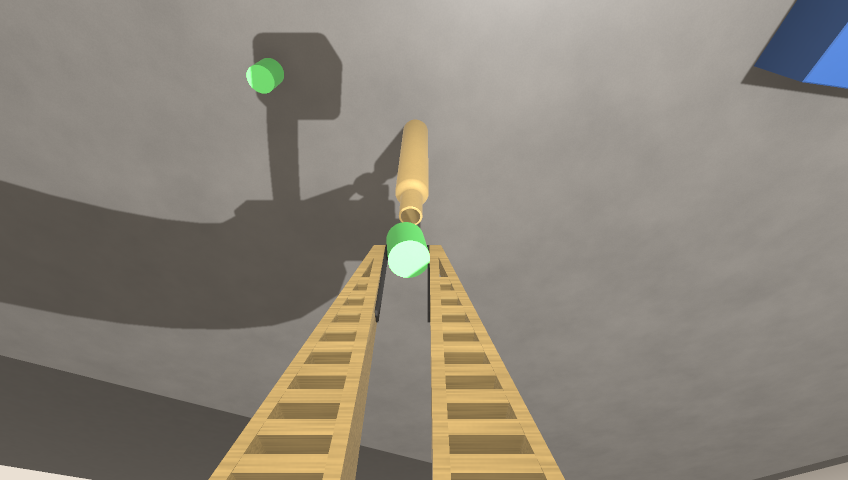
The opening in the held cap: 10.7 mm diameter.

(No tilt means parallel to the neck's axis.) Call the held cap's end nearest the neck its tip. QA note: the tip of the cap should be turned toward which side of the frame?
Right
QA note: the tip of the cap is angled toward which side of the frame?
Left
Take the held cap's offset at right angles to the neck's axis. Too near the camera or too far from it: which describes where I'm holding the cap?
Too near the camera.
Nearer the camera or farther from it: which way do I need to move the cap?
Farther from it.
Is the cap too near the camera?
Yes
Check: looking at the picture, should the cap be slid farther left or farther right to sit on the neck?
Farther right
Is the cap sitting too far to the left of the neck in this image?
Yes
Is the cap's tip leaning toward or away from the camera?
It's leaning away from the camera.
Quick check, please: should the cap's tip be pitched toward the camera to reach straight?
Yes
